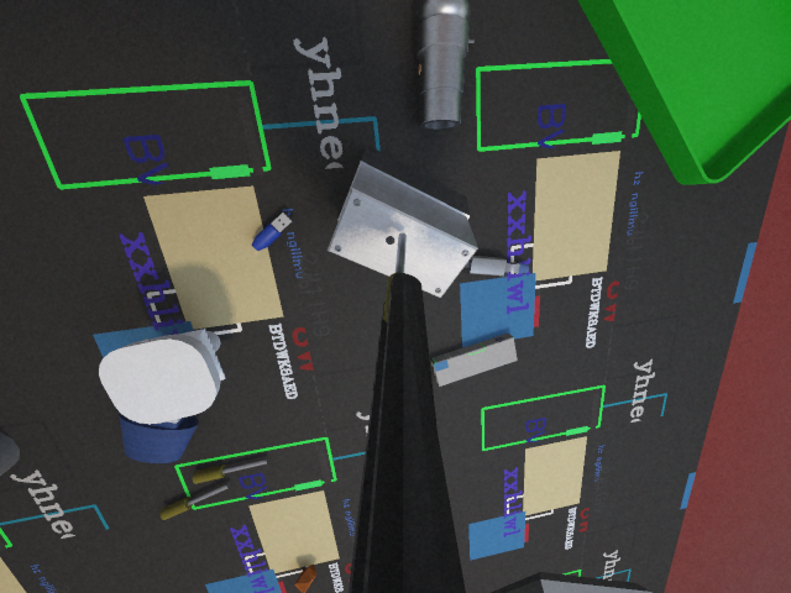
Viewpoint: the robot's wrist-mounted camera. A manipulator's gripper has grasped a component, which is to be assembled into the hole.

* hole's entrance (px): [390, 240]
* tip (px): [402, 236]
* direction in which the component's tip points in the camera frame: [0.06, -0.67, 0.74]
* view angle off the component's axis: 31.1°
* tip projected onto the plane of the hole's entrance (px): [402, 230]
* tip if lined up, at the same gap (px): [389, 246]

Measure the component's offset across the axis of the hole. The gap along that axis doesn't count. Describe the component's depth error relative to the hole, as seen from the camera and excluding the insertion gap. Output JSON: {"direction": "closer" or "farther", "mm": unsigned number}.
{"direction": "closer", "mm": 7}

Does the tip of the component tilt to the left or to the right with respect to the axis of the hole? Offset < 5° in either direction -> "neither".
neither

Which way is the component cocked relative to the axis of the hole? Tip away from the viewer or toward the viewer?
toward
